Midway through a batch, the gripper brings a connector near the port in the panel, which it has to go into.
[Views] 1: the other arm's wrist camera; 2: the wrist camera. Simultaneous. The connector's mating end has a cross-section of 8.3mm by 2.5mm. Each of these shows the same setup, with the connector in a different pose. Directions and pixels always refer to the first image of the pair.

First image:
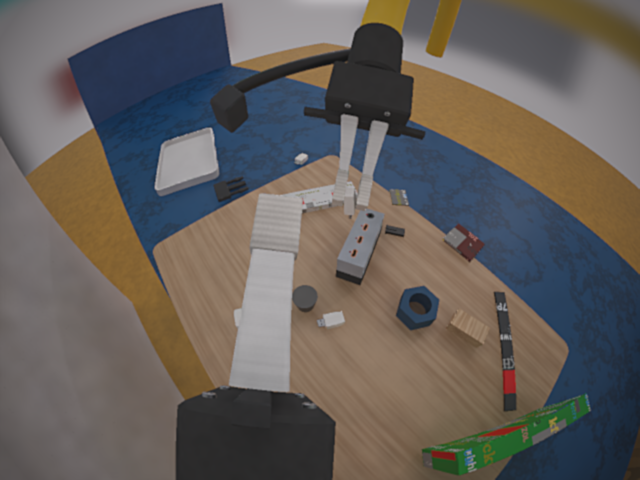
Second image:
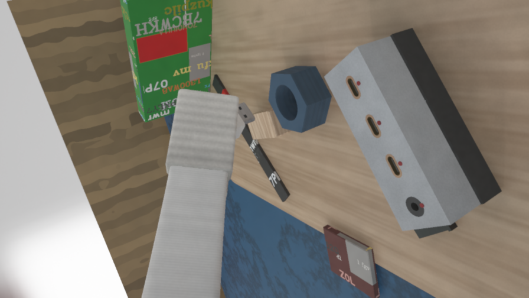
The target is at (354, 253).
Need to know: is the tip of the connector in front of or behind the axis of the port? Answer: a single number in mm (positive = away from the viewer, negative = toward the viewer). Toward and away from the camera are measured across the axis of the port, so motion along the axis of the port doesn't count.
-2.0
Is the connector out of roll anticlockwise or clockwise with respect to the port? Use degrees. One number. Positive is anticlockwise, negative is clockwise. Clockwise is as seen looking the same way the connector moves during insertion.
12

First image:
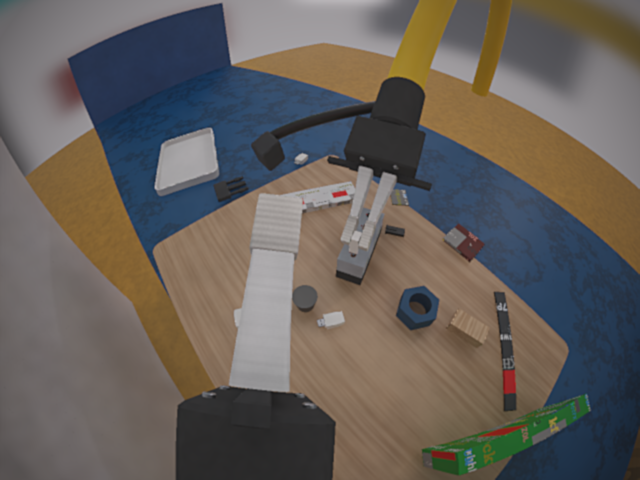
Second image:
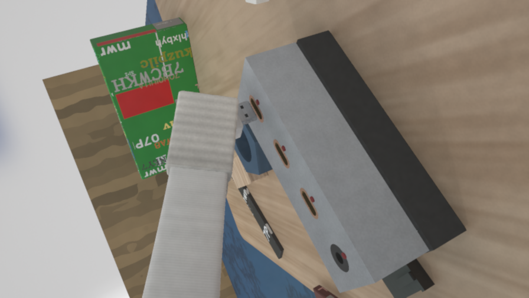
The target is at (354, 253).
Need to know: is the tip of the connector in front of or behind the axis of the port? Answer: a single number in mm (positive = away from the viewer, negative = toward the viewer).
0.0
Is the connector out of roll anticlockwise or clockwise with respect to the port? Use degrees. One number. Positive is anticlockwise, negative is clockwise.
0

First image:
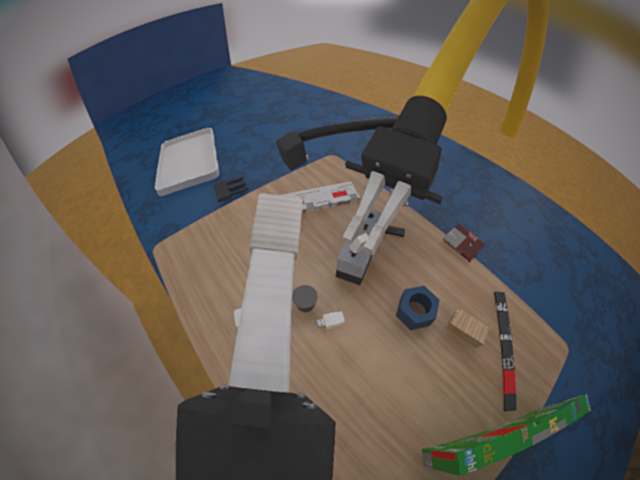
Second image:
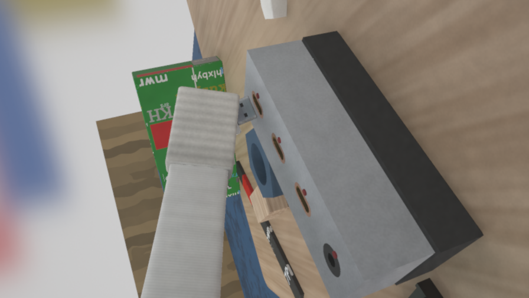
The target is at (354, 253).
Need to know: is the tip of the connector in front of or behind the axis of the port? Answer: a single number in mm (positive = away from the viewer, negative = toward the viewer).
1.2
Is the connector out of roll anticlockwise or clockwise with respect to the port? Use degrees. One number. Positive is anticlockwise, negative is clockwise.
-32

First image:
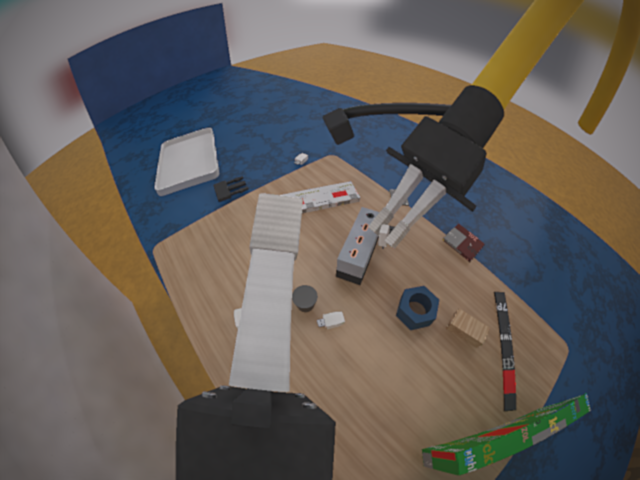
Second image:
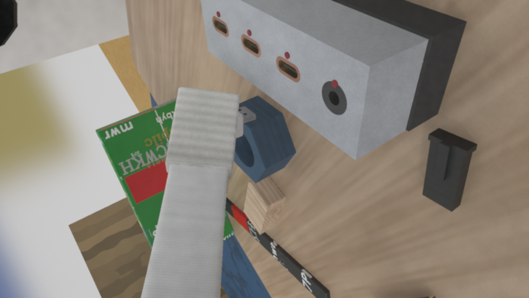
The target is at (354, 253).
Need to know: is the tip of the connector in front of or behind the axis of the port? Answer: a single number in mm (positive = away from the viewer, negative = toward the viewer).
15.2
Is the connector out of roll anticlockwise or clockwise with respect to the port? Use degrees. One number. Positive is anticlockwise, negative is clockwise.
4

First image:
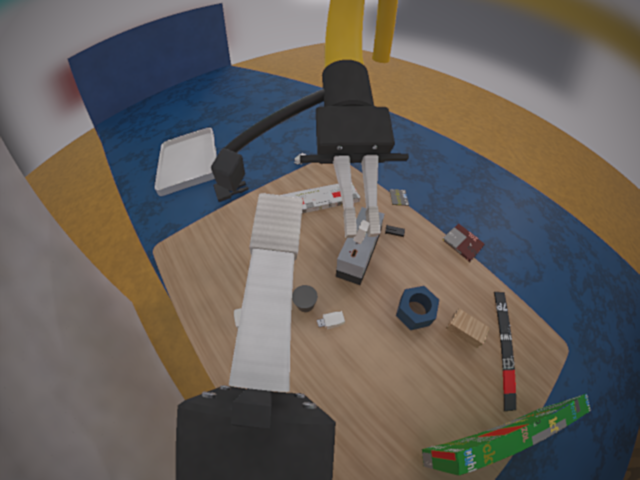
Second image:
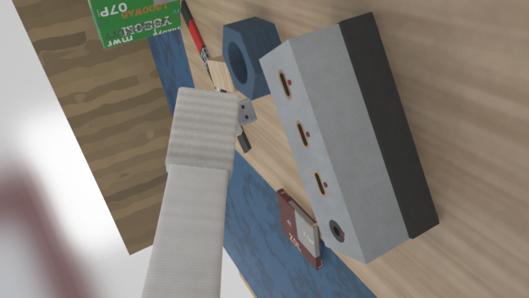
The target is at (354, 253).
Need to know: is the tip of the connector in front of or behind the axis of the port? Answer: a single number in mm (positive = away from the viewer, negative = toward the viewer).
4.0
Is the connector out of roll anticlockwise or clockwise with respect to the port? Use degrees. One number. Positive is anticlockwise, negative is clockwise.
0
